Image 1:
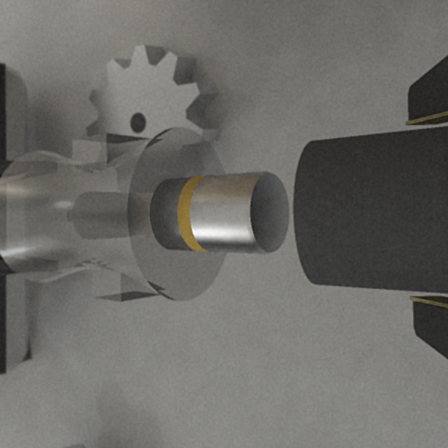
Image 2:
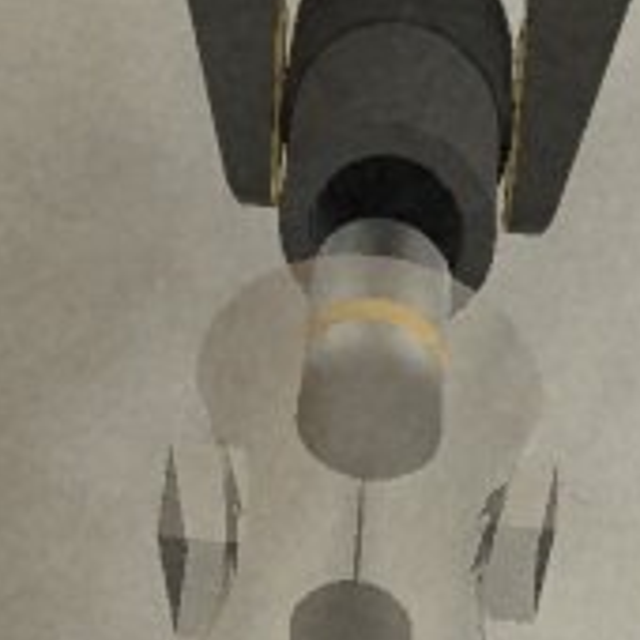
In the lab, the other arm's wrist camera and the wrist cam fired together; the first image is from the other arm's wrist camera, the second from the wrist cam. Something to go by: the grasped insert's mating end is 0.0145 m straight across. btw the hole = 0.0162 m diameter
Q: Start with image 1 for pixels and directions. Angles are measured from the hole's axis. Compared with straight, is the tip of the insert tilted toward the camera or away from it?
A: The tip is tilted 7° toward the camera.
